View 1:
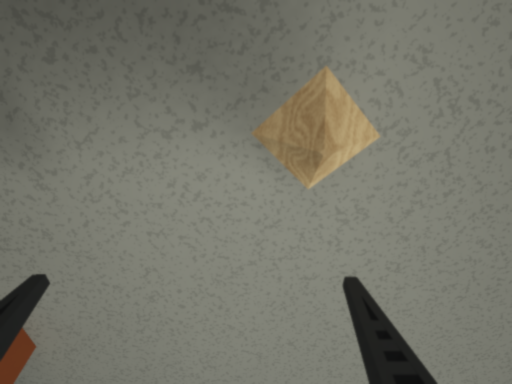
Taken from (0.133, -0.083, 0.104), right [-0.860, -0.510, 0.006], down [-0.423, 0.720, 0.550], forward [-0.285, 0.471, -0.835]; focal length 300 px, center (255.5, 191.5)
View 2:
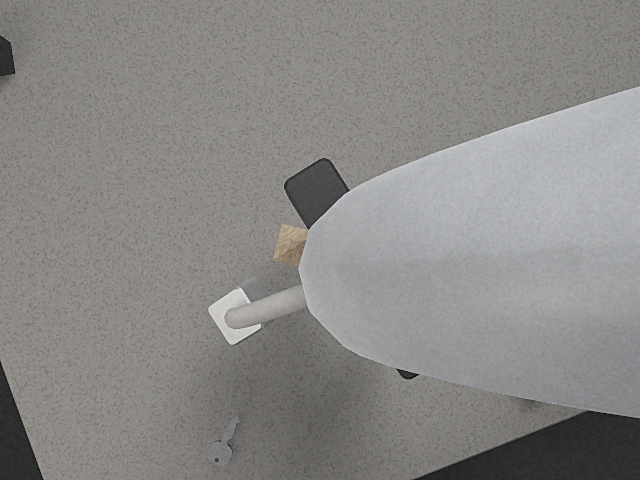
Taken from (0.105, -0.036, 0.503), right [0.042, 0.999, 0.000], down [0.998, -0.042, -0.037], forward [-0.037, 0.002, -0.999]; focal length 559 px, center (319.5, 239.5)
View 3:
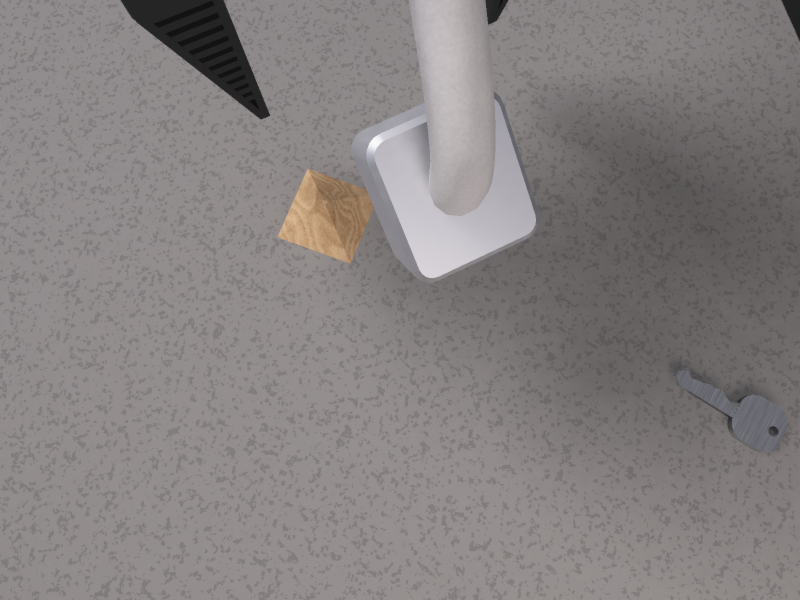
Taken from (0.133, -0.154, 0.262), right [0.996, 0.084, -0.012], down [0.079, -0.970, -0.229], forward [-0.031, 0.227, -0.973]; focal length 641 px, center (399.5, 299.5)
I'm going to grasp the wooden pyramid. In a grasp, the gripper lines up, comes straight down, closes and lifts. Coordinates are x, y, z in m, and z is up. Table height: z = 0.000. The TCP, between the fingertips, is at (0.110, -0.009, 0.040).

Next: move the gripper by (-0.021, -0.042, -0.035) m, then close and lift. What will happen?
It slips out of the fingers as they lift.

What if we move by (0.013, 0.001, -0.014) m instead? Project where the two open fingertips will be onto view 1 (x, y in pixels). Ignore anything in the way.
(29, 235) and (301, 238)

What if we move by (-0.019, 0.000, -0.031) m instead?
(138, 235) and (359, 237)
